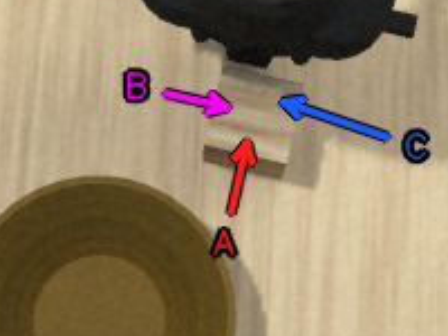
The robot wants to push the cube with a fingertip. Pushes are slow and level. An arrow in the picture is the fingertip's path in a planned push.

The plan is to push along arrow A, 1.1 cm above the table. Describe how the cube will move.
It slides along with almost no turn.
